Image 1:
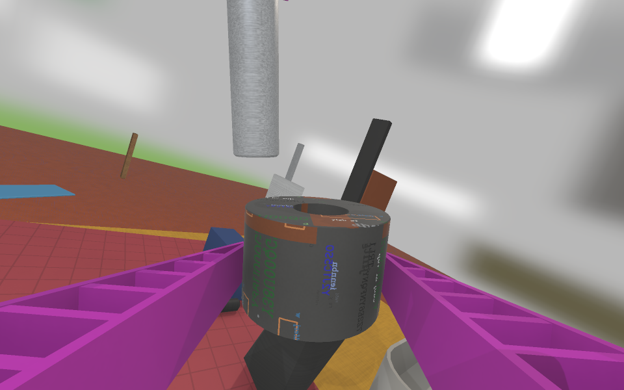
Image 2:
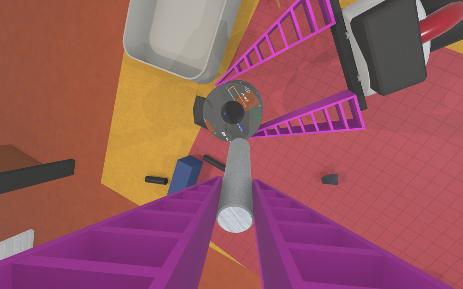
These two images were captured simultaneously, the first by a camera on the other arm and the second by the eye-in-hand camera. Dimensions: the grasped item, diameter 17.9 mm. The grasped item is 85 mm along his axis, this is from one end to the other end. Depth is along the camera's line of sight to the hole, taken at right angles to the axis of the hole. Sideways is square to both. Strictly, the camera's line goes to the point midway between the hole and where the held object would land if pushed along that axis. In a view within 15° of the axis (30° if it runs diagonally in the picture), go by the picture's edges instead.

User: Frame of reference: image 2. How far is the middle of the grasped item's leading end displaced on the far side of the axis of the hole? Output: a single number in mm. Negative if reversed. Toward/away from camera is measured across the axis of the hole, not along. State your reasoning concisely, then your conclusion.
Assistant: Image 2: tip at (239, 147), hole at (232, 112)
Image 1: tip at (256, 156), hole at (320, 208)
Let g be the gap along the axis, d the offset away from image 2's camera, and s the offset to the right in image 2
s ≈ 18.2 mm
In image 2 it looks 21.6 mm out along the axis: 0.27 g + 0.95 d - 0.18 s = 21.6
In image 1 it looks 18.9 mm out along the axis: 0.98 g + 0.14 d - 0.13 s = 18.9
Solving: g = 18.7 mm, d = 20.9 mm
=> 20.9

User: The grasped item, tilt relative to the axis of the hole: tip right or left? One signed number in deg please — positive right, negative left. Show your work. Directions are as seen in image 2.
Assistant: Tip at (239, 147)
50 mm back along its center line: (237, 178)
If it were straight, that would be at (230, 177)
The difference has a component of 6.8 px right
At about 1.55 px/mm, that's 6.8 / 1.55 = 4.4 mm
Its rear end leans asin(4.4 / 50) = 5° that way, so its tip points left
=> -5

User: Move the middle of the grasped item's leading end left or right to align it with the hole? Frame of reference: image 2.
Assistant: Left
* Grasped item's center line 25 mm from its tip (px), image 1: (255, 89)
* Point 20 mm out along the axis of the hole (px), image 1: (325, 157)
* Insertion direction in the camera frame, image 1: [-0.08, 0.99, 0.15]
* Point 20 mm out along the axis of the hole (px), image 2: (228, 118)
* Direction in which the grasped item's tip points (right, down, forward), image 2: [0.07, -0.40, 0.92]
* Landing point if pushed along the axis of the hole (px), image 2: (241, 139)
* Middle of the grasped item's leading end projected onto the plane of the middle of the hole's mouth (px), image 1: (254, 201)

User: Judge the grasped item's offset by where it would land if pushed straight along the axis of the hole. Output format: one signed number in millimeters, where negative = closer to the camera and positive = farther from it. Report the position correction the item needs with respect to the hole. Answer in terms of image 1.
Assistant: -6.9

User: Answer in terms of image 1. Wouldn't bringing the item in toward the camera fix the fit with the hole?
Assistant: Yes

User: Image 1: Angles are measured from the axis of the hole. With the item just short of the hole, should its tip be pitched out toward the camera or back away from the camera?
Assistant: Out toward the camera

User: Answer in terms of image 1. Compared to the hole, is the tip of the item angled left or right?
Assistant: Right.
